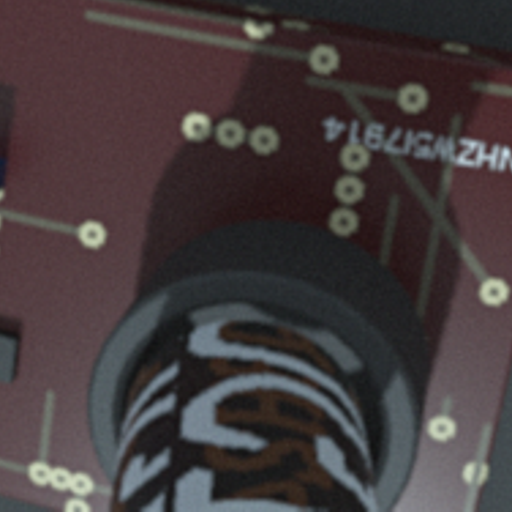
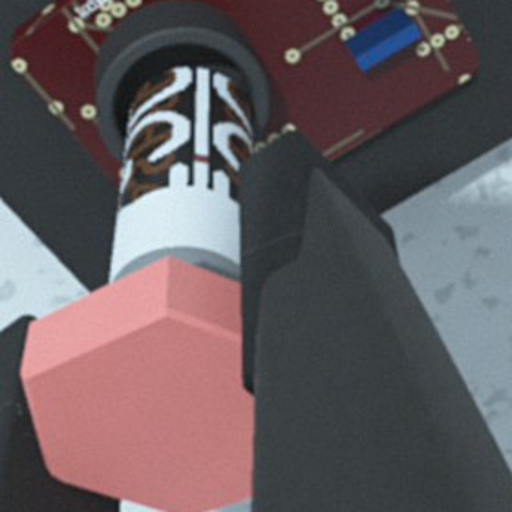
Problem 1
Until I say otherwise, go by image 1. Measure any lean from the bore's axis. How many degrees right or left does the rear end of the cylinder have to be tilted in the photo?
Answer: 10° left.
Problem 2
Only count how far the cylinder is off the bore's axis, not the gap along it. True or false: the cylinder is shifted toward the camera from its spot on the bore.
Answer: True
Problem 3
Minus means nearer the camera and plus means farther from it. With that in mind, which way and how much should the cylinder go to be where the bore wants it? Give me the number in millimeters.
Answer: +1 mm
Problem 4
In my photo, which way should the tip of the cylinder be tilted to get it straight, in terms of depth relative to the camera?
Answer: Toward the camera
